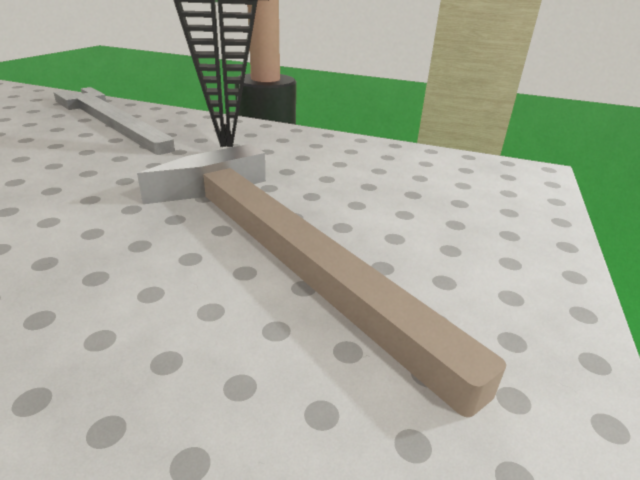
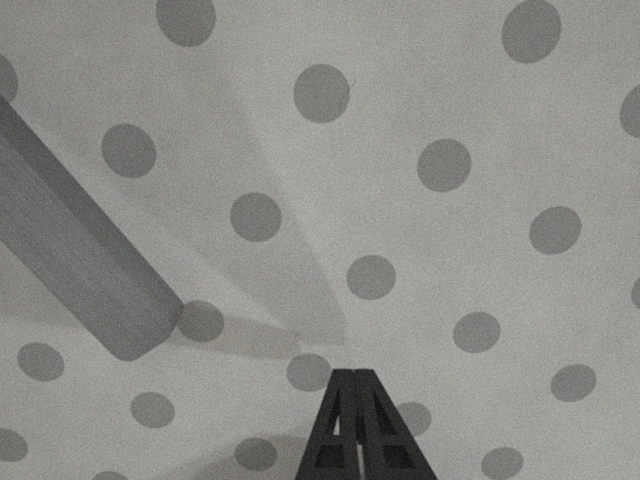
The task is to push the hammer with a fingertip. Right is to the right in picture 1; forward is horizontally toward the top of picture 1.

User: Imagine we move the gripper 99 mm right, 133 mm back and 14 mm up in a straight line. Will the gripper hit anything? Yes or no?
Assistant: Yes
